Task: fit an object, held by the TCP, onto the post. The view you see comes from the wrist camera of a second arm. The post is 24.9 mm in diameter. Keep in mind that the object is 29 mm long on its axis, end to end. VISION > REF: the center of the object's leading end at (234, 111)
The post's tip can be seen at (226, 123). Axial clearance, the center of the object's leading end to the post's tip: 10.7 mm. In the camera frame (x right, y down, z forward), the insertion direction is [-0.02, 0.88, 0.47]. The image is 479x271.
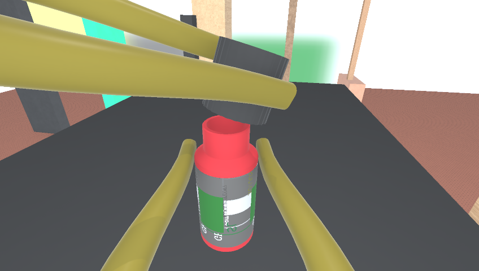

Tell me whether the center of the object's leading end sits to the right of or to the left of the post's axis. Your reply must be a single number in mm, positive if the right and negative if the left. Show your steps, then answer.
Leading end at (234, 111), post at (226, 123)
Gap along the axis ≈ 10.7 mm
Pushed straight on, it lands at (234, 131)
Its miss has a component of 8.4 px to the right
Scale that way ≈ 2.0 px/mm
Offset = 8.4 / 2.0 = 4.2 mm
Answer: 4.2
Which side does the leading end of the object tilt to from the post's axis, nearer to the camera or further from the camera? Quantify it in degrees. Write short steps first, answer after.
If it were straight, the object would be seen about 68° from end-on
It's seen about 76° from end-on
Its tail end leans 76 - 68 = 8° further from the camera, so its leading end points nearer to the camera
Answer: nearer, 8°
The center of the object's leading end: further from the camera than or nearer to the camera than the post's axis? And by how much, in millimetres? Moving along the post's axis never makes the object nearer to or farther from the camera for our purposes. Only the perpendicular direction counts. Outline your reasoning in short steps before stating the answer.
Leading end at (234, 111), post at (226, 123)
Gap along the axis ≈ 10.7 mm
Pushed straight on, it lands at (234, 131)
Its miss has a component of 8.3 px nearer to the camera
Scale that way ≈ 0.88 px/mm
Offset = 8.3 / 0.88 = 9.4 mm
Answer: nearer, 9.4 mm
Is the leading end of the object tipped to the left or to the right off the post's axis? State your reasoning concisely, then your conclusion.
Leading end at (234, 111)
20 mm back along its center line: (248, 68)
If it were straight, that would be at (235, 67)
The difference has a component of 13.3 px to the right
At about 2.34 px/mm, that's 13.3 / 2.34 = 5.7 mm
Its tail end leans asin(5.7 / 20) = 17° that way, so its leading end points to the left
Answer: left
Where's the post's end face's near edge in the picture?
(225, 134)
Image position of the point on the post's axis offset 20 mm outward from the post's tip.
(225, 85)
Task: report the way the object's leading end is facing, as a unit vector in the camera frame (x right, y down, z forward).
[-0.30, 0.90, 0.33]
